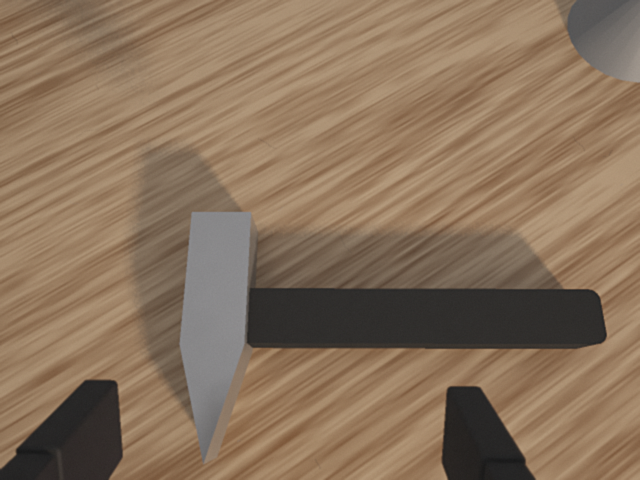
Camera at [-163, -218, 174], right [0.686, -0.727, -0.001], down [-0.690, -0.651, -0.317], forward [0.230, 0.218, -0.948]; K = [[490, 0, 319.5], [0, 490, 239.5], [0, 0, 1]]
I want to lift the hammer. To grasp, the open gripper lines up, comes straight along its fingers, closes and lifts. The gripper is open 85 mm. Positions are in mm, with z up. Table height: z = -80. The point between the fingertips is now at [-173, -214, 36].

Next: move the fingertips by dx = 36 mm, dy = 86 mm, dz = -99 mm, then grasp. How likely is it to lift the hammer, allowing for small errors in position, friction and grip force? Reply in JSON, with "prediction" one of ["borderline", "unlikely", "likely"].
{"prediction": "likely"}

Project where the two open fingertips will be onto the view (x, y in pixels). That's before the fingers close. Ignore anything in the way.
[143, 235] and [309, 238]

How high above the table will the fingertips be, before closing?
16 mm

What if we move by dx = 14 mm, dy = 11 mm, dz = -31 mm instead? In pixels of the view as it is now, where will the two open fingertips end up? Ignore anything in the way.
[168, 361] and [421, 366]
